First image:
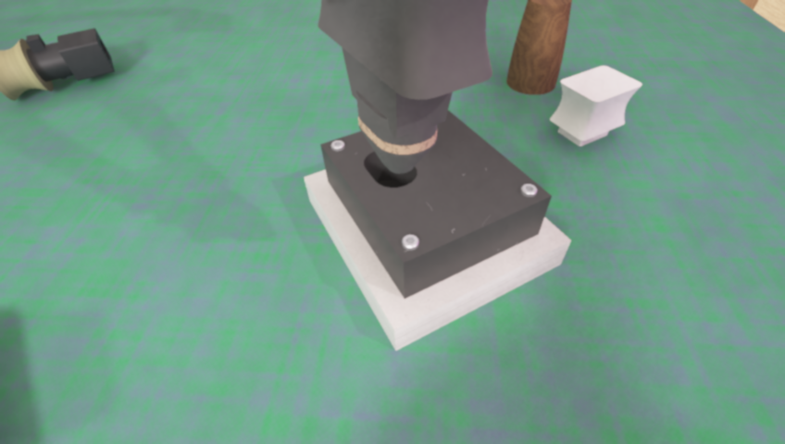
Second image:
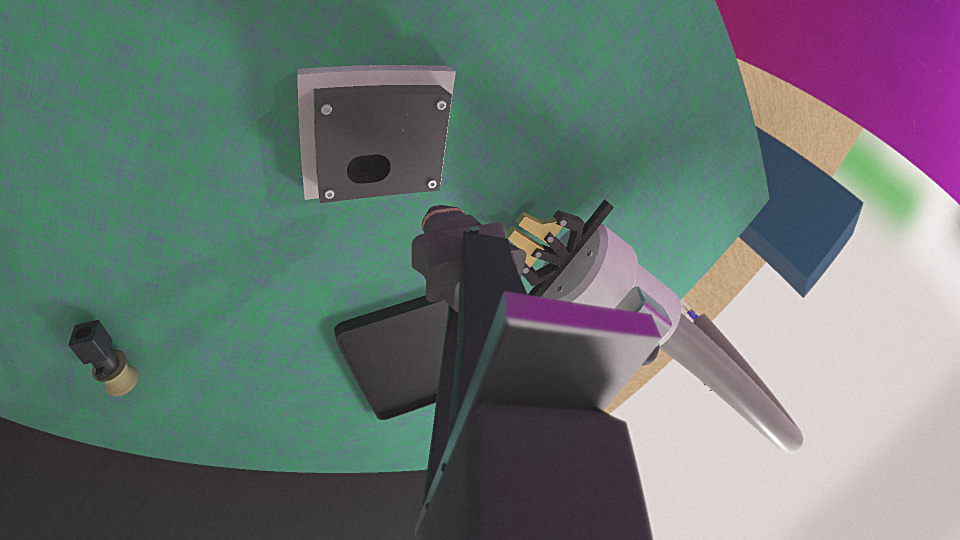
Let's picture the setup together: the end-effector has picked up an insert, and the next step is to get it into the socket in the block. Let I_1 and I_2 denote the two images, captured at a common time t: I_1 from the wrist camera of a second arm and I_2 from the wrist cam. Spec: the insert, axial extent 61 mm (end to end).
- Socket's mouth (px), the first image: (390, 167)
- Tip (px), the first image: (397, 161)
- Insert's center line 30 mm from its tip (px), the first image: (396, 49)
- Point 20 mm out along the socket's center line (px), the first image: (387, 121)
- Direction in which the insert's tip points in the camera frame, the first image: [0.01, 0.69, 0.72]
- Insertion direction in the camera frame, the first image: [0.04, 0.68, 0.73]
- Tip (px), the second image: (437, 211)
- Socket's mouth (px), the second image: (368, 169)
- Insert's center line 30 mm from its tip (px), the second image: (458, 245)
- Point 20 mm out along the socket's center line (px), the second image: (375, 187)
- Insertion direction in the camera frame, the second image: [-0.40, -0.64, 0.66]
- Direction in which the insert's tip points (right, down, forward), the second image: [-0.40, -0.62, 0.67]
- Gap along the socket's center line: 0.028 m
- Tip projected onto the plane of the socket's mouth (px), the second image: (421, 184)
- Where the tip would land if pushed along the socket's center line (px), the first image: (399, 232)
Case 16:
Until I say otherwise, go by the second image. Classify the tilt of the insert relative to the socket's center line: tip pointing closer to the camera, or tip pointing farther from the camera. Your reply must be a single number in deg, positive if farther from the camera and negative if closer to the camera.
1
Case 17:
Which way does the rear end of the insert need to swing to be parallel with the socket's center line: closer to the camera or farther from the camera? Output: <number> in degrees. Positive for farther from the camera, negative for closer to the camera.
1
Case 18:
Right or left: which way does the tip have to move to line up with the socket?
Left
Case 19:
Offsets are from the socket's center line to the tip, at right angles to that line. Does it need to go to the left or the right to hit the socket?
left
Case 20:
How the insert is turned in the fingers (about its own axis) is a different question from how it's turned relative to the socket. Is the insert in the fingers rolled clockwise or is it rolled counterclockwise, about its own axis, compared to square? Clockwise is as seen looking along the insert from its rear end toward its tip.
Counterclockwise
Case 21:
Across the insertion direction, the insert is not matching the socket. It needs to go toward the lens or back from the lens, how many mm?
Toward the lens, 24 mm.
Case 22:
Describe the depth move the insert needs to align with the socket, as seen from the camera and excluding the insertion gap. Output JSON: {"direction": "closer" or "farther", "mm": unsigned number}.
{"direction": "closer", "mm": 24}
